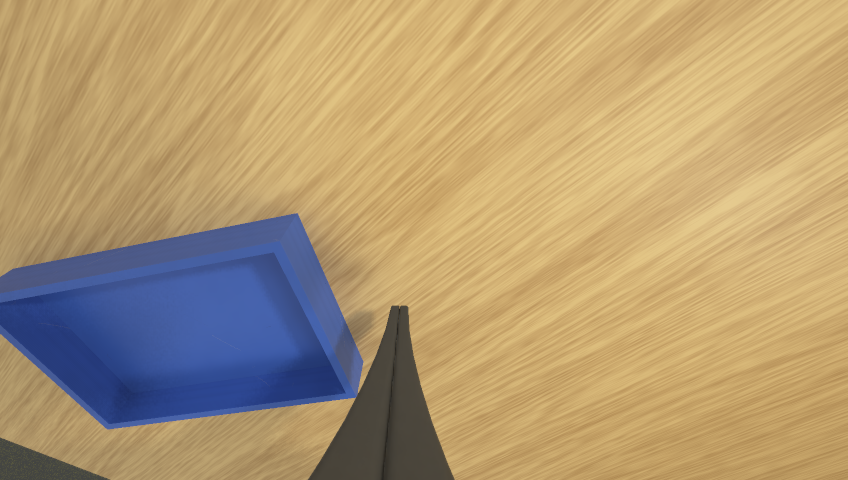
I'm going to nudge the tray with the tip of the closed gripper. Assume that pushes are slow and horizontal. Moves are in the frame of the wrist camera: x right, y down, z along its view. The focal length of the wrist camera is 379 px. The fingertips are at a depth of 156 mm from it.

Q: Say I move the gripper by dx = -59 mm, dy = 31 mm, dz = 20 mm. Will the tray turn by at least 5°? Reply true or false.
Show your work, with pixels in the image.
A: The push goes from (400, 313) to (275, 371).
In the image, it goes mostly left.
The center of mass is at (195, 328). Projected to the push's height, it's at (182, 345).
The push's line passes below the center of mass.
Pushing left, below the center of mass, turns it clockwise.
Answer: true
